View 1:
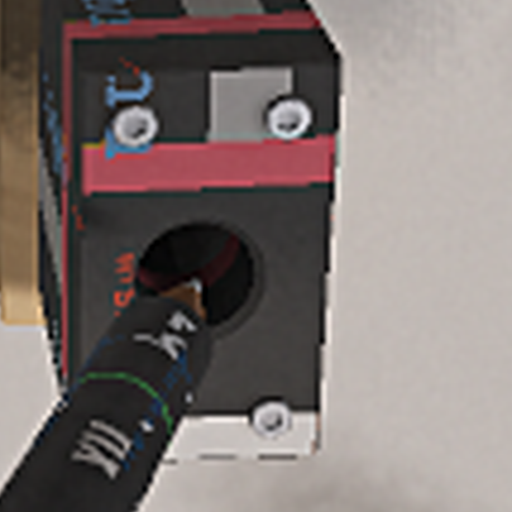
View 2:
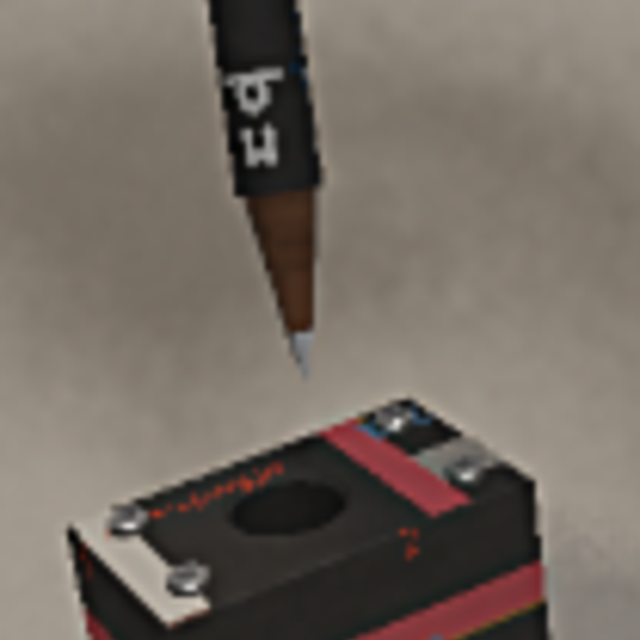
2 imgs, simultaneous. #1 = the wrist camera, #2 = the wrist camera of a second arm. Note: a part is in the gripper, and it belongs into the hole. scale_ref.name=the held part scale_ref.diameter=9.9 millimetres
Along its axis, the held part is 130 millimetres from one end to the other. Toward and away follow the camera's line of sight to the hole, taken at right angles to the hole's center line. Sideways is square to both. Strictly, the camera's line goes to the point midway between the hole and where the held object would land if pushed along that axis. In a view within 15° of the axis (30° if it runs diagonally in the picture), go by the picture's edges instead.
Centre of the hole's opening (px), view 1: [196, 282]
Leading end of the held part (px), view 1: [194, 284]
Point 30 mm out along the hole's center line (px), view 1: [242, 414]
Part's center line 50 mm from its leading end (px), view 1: [97, 453]
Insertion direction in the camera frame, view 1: [0.01, -0.48, 0.88]
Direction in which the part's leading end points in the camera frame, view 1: [0.32, -0.34, 0.89]
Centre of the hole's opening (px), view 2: [286, 501]
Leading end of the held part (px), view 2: [306, 378]
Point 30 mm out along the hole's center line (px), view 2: [248, 255]
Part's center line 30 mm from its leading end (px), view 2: [268, 109]
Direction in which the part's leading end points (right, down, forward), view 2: [0.14, 0.99, 0.09]
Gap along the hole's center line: 12.6 mm
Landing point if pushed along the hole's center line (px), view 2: [320, 477]
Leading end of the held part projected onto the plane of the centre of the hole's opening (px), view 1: [177, 233]
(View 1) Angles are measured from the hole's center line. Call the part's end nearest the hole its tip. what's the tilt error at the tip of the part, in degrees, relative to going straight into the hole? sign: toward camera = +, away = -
-14°
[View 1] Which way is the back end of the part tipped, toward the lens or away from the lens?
Toward the lens
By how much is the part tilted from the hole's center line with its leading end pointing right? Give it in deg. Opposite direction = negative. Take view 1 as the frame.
14
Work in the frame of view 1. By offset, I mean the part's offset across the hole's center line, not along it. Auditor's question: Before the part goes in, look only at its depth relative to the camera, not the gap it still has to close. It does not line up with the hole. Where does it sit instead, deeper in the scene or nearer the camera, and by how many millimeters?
Nearer the camera, 6.1 mm
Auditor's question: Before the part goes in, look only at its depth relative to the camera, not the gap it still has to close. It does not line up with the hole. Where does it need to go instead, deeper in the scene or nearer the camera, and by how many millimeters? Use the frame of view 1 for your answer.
Deeper in the scene, 6.1 mm
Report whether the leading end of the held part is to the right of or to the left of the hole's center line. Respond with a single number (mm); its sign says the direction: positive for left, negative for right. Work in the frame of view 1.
0.2
